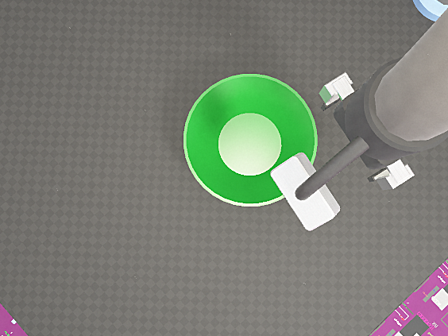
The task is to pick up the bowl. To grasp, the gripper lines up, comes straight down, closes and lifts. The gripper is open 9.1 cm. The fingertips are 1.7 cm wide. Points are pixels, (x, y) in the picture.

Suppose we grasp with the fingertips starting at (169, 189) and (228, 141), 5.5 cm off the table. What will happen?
The fingers miss it, and close on air.
